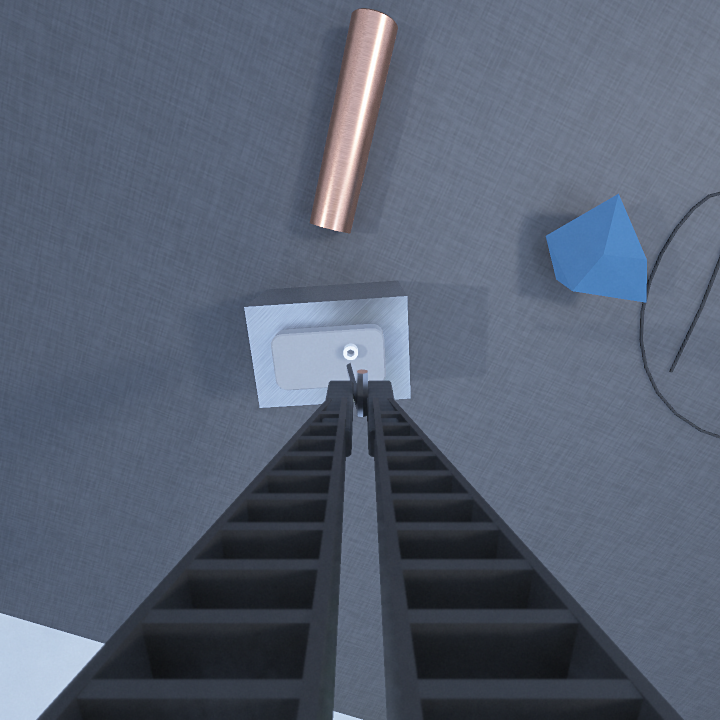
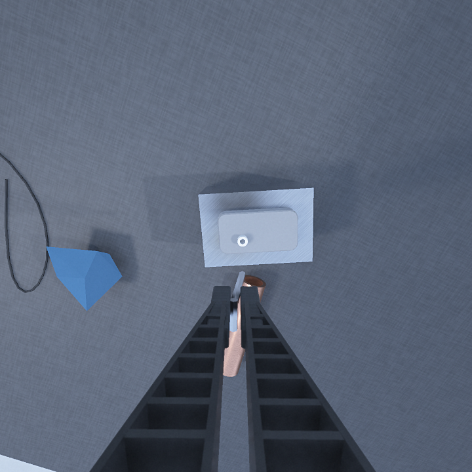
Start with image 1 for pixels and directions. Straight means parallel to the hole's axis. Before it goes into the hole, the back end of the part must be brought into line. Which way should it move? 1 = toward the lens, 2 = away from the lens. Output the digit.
1
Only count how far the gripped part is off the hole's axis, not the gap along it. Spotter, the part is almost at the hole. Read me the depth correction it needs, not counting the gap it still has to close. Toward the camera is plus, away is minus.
-7.0 mm
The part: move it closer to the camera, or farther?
Farther
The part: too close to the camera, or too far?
Too close
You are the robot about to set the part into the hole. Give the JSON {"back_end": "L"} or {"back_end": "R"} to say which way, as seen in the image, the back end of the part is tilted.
{"back_end": "R"}
